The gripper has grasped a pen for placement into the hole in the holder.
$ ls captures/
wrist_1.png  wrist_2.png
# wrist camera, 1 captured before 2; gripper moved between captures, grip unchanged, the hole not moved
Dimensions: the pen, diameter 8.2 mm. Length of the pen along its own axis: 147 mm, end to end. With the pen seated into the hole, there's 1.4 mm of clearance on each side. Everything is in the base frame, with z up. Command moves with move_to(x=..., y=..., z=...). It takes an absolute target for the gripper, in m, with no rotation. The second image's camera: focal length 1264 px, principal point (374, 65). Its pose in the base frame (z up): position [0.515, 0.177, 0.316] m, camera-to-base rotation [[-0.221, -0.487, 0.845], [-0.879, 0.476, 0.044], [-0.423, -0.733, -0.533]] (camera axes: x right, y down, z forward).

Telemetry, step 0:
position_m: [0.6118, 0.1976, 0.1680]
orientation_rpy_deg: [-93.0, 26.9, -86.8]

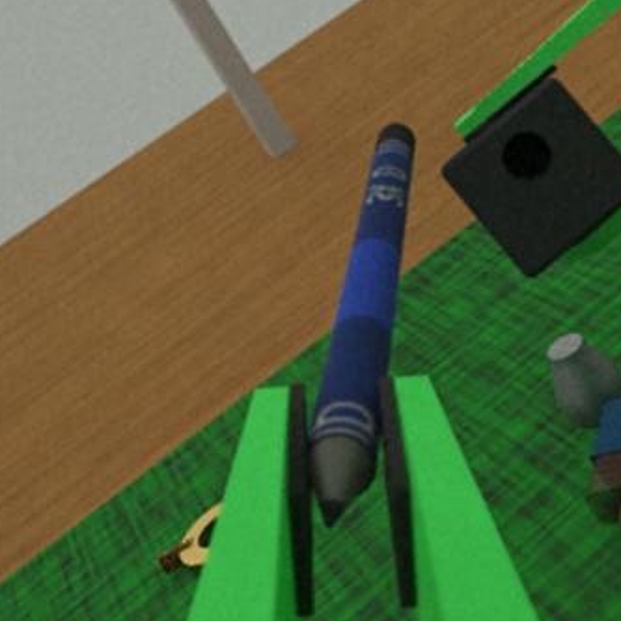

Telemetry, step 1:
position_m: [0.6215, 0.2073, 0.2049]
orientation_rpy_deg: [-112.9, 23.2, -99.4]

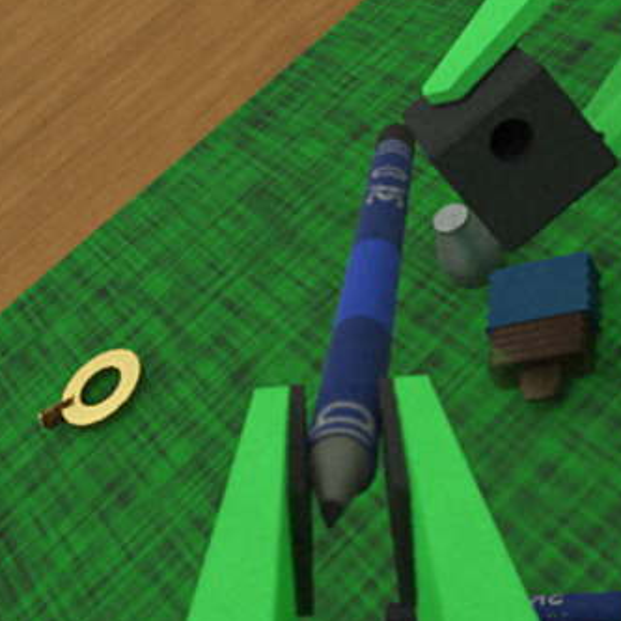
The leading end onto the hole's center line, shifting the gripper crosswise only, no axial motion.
move_to(x=0.6176, y=0.1846, z=0.1887)

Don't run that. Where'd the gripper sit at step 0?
[0.6118, 0.1976, 0.1680]
